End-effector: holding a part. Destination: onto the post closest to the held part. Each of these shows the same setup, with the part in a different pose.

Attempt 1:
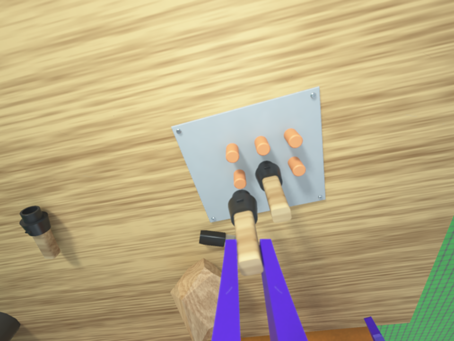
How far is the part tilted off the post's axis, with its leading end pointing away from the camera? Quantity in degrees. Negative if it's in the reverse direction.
2
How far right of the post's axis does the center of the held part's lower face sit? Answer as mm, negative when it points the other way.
0.1
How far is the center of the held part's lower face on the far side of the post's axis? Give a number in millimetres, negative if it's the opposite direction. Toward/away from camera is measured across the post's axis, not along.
2.9
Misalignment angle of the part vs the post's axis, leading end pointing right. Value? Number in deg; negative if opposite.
-2
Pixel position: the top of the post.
(240, 184)

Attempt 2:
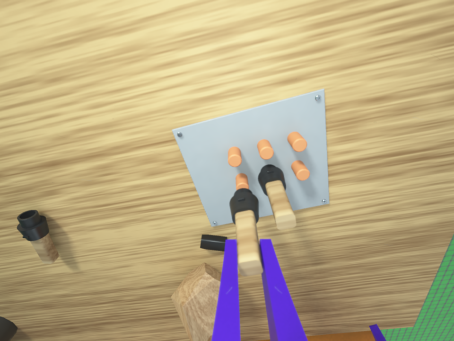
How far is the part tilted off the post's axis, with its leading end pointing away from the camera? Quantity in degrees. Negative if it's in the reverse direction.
0
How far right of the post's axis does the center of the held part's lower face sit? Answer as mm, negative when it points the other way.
0.0
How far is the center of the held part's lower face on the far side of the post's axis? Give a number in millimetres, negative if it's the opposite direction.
0.0
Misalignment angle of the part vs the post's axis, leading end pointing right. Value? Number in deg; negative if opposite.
0
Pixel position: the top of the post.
(242, 188)

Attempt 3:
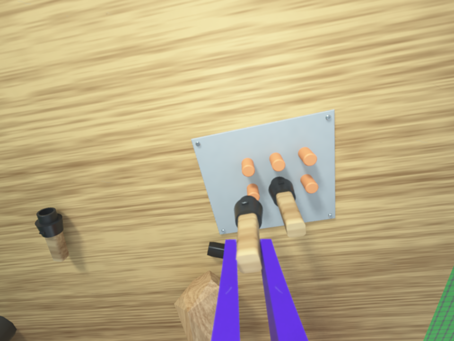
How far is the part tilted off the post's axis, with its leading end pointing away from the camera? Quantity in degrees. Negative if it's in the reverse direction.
5
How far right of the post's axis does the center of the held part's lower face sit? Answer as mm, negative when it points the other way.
-5.3
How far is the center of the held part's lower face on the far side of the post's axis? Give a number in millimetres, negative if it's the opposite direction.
-4.9
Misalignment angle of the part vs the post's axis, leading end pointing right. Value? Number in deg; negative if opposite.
2
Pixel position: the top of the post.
(253, 198)

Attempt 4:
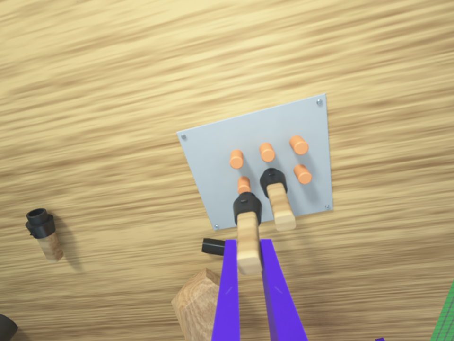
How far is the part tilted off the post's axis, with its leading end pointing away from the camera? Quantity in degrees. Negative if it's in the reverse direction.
2
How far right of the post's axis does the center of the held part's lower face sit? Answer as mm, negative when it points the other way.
2.3
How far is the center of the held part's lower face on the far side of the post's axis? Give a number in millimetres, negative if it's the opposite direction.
2.4
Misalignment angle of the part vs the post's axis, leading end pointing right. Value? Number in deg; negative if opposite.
1
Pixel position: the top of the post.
(244, 191)

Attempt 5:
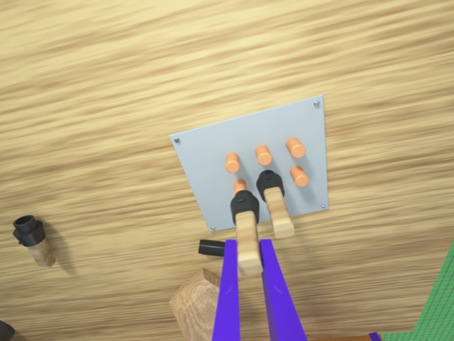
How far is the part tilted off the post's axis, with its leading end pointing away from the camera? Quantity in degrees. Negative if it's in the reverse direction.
2
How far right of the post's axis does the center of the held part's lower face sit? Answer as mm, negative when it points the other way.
2.7
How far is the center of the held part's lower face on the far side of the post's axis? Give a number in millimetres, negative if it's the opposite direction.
-1.1
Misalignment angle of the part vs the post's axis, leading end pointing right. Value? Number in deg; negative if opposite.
0
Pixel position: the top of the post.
(240, 194)
